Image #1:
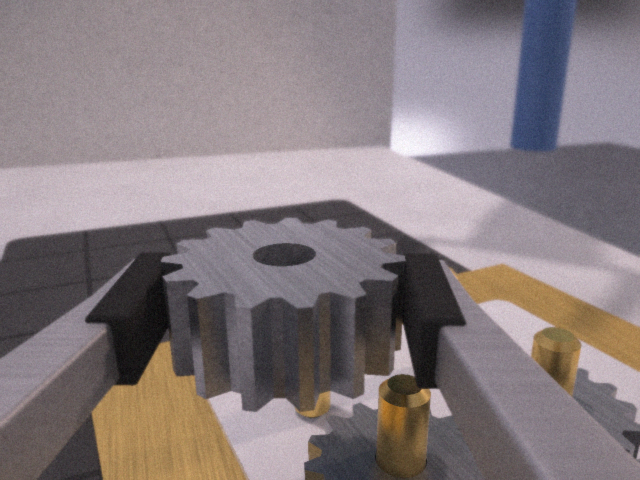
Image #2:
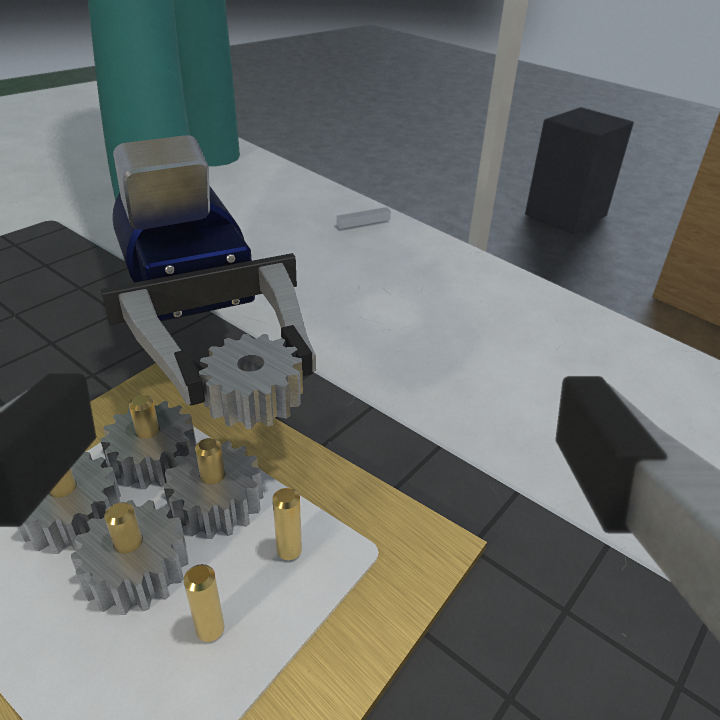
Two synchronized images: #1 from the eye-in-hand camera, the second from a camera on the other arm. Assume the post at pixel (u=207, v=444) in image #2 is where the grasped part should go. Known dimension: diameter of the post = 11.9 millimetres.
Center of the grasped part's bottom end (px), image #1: (286, 341)
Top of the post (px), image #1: (404, 384)
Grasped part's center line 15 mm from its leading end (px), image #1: (284, 274)
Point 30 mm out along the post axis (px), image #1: (411, 262)
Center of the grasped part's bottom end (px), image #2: (253, 394)
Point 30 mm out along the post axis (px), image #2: (199, 395)
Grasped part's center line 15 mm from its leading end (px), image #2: (251, 370)
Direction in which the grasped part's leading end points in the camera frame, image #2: [-0.03, 0.79, 0.61]
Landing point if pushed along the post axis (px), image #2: (256, 418)
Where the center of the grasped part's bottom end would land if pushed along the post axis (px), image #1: (288, 404)
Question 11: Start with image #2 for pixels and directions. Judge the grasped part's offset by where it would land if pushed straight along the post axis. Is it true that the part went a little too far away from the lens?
Yes
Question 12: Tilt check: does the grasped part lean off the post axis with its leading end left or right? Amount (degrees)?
Left, 0.1°
